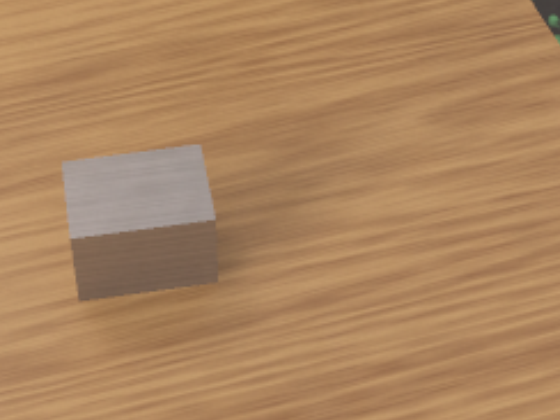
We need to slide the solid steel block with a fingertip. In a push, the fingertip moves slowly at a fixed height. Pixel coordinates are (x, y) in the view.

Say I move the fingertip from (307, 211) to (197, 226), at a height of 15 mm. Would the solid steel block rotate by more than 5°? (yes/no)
yes

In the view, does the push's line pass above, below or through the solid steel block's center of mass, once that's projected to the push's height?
Below it

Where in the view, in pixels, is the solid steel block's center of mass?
(140, 222)

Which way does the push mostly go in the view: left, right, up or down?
left
